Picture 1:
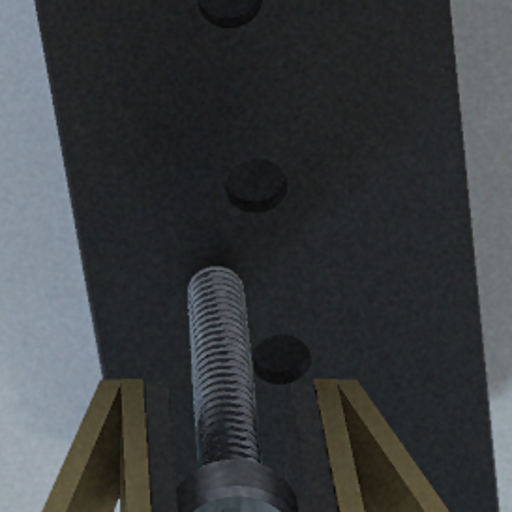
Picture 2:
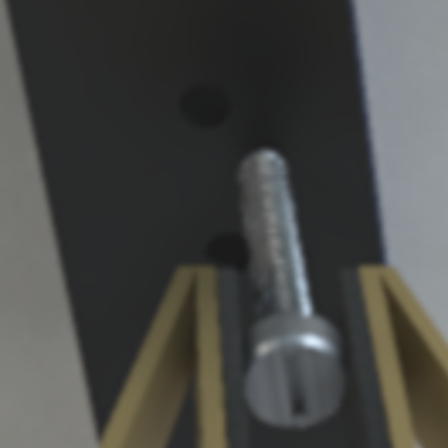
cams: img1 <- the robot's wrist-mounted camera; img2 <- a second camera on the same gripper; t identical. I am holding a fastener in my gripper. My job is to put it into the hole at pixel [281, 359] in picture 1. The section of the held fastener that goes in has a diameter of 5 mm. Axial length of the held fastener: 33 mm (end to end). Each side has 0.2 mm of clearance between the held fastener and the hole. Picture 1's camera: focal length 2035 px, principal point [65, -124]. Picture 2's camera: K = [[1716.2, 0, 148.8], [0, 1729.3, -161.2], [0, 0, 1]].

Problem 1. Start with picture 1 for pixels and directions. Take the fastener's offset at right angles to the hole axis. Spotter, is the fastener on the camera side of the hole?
Yes
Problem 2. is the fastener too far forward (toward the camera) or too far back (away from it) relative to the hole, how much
too far forward, 8.4 mm
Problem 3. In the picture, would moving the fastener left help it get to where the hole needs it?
No
